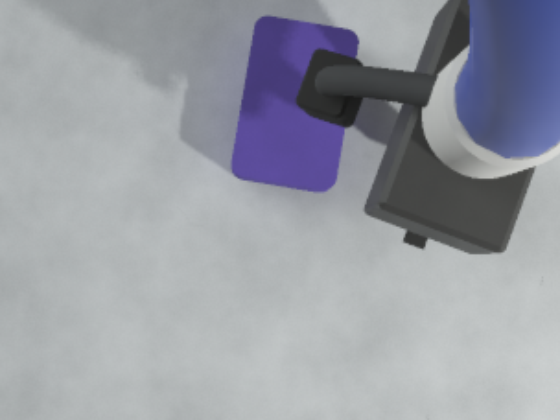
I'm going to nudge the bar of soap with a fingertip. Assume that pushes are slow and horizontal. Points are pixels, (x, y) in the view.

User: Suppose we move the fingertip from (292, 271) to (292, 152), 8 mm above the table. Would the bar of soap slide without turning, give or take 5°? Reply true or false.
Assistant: true
